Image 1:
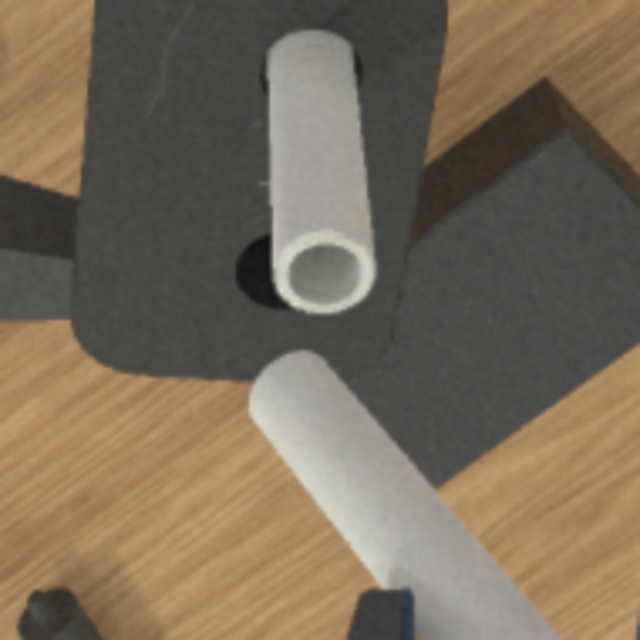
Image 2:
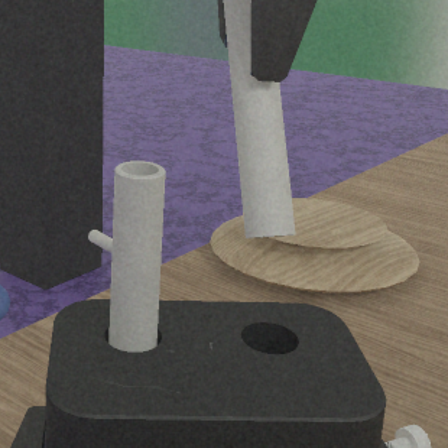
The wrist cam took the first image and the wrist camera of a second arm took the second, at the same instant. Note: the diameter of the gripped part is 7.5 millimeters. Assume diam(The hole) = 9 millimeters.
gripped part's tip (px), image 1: (288, 389)
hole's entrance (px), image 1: (283, 271)
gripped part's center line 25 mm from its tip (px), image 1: (452, 591)
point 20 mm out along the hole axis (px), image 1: (288, 425)
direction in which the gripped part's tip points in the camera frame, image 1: [-0.51, -0.36, 0.79]
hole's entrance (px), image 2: (269, 337)
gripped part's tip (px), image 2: (270, 236)
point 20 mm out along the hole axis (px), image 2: (280, 219)
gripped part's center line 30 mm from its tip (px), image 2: (251, 46)
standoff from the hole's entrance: 17.2 mm
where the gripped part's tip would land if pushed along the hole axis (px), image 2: (261, 338)
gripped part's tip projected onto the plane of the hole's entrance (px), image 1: (284, 260)

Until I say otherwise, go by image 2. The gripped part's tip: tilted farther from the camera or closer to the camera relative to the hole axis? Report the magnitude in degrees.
closer, 24.8°

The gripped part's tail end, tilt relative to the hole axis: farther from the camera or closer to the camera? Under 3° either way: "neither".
farther

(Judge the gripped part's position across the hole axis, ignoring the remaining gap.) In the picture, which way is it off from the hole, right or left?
left

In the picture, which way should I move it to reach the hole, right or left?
right

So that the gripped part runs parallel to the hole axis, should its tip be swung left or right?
left

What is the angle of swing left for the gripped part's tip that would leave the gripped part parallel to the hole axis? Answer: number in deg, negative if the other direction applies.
+10.8

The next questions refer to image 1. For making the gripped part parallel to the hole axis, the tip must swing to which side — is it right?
yes

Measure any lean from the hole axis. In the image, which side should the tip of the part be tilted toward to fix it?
Right
